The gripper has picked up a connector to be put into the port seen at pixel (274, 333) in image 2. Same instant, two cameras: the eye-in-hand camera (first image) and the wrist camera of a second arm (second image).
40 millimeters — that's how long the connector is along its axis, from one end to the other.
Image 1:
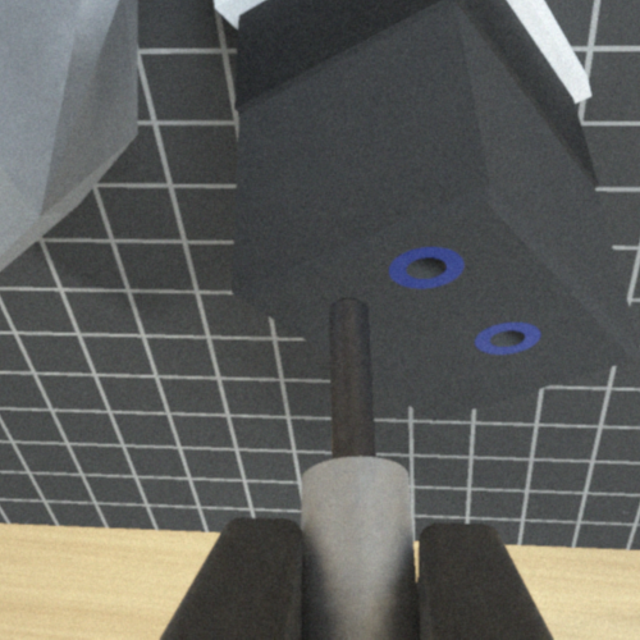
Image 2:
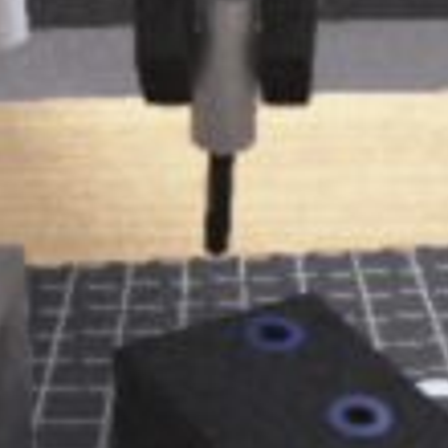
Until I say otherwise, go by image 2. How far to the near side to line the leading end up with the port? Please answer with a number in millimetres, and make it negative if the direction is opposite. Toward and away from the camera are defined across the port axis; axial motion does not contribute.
7.3
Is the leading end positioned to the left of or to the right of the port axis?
Left
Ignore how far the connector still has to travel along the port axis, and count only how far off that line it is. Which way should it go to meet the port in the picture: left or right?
Right
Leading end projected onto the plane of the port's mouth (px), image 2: (213, 300)
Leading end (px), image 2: (216, 251)
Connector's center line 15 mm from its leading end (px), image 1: (353, 446)
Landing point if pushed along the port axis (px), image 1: (344, 235)
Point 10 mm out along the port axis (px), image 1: (436, 346)
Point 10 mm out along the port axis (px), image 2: (279, 275)
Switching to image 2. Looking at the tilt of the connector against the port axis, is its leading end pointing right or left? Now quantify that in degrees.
1° right
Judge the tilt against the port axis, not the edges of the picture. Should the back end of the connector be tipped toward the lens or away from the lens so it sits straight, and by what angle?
Toward the lens, 2°
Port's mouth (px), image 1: (426, 268)
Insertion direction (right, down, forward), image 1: [-0.05, -0.78, 0.62]
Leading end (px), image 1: (348, 304)
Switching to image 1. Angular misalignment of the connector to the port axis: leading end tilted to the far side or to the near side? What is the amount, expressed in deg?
2° to the far side
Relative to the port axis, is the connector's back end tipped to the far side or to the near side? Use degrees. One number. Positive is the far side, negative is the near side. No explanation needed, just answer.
-2
